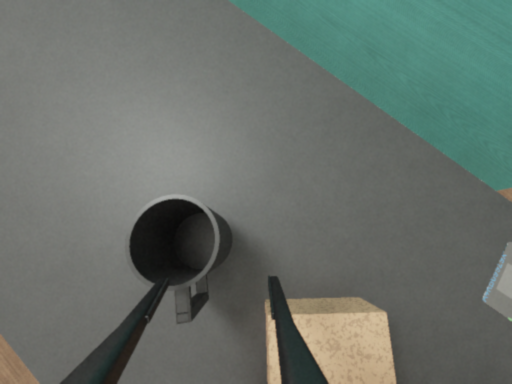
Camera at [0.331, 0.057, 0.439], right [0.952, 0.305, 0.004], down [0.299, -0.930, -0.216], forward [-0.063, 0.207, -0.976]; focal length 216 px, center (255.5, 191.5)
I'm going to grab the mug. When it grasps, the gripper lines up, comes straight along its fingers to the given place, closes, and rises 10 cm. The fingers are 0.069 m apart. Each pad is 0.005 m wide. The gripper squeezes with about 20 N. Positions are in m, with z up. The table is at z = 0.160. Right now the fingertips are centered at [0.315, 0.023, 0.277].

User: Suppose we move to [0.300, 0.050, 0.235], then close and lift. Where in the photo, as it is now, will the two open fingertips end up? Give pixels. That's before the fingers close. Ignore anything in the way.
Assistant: [183, 237] and [258, 235]

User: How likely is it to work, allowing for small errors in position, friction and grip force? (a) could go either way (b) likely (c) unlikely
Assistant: b
